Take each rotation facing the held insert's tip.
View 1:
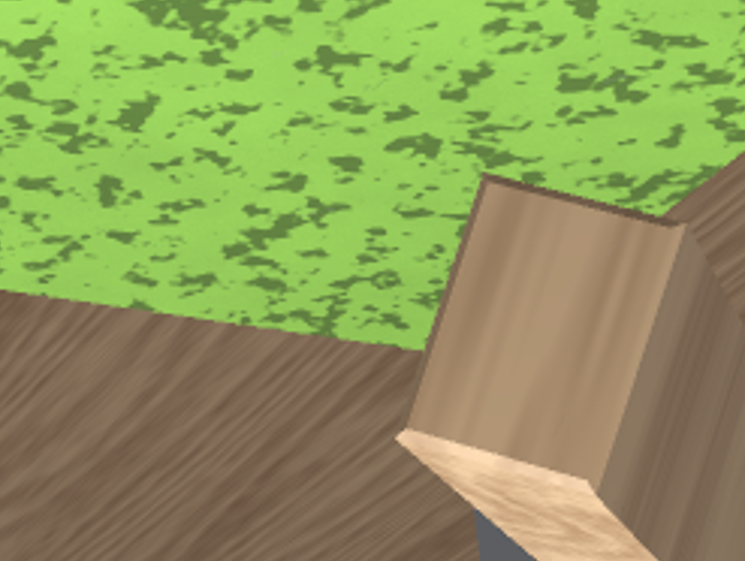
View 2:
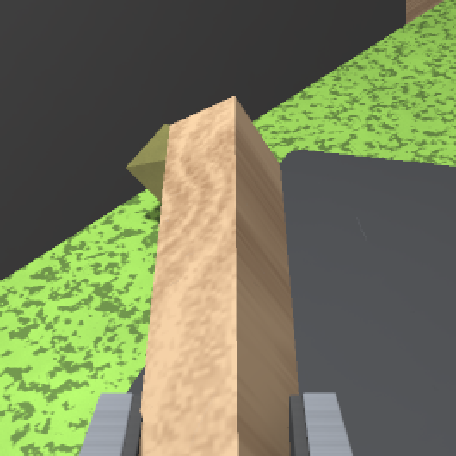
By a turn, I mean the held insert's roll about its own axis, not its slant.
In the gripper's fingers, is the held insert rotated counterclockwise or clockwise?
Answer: clockwise
